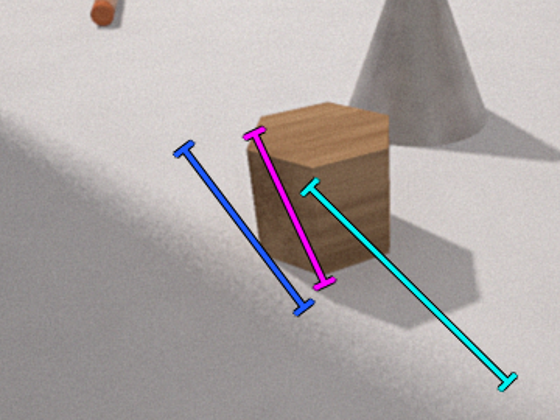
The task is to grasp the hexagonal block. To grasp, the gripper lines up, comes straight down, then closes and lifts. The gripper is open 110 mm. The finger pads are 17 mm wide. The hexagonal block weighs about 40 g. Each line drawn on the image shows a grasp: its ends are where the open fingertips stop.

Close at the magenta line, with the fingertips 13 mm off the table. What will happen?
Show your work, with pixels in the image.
Open fingertips: [254, 133] and [324, 283]
Way in: clear.
The fingers overlap it by 26 mm from their tips.
Width at the pads: 44 mm
Once gripped, the pads press on it head-on.
Weight: about 40 g
Center of mass: [324, 184], 14 mm horizontally from the middle of where it's gripped
The pads can hold that.
Answer: It's held firmly, and lifts cleanly.
